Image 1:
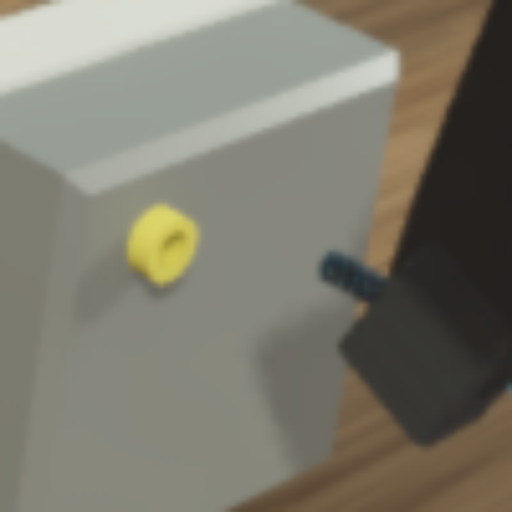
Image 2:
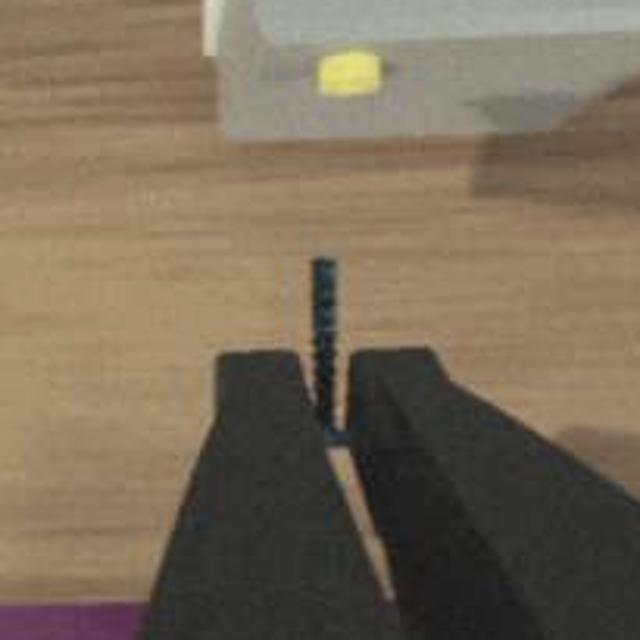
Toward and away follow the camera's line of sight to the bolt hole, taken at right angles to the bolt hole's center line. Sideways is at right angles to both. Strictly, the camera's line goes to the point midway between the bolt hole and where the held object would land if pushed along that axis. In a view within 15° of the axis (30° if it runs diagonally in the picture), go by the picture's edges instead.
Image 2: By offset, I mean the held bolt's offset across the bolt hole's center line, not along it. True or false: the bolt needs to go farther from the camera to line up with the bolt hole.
True
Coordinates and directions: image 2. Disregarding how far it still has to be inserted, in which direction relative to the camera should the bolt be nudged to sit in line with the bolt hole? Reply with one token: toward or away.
away
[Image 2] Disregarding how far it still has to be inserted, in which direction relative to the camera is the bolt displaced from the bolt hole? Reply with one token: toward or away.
toward
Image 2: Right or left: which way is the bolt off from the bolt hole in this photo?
It's off to the left.
